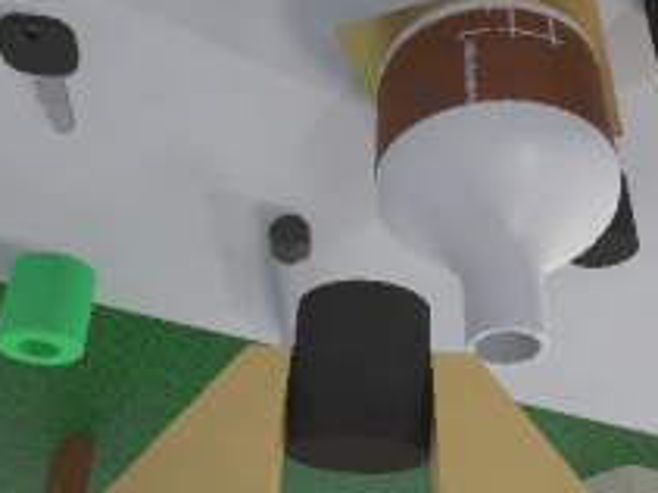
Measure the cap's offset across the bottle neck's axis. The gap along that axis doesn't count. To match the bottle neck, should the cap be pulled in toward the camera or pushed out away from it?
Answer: Pushed out
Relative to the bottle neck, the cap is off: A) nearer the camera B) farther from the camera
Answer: A
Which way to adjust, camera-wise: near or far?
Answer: Far.
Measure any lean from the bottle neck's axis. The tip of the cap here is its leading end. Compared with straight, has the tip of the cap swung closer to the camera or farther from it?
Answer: closer
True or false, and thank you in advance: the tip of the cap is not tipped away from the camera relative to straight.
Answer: True
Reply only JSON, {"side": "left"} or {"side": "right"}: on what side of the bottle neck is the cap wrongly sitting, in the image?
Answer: {"side": "left"}
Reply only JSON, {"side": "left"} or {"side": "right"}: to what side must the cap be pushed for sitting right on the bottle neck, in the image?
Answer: {"side": "right"}
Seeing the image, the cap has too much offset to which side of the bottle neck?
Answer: The left
